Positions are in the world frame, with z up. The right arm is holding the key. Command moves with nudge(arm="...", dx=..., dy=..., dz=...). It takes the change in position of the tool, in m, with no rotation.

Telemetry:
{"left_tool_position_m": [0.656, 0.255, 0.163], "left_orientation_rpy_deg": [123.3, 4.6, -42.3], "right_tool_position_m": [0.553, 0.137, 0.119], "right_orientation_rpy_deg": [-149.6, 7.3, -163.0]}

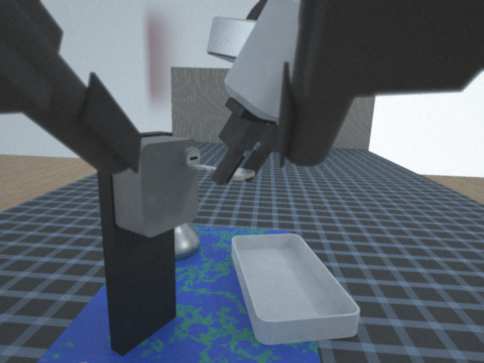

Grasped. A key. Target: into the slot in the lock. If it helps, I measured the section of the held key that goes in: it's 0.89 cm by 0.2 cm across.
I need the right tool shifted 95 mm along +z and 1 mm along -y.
nudge(arm="right", dx=0.000, dy=-0.001, dz=0.095)
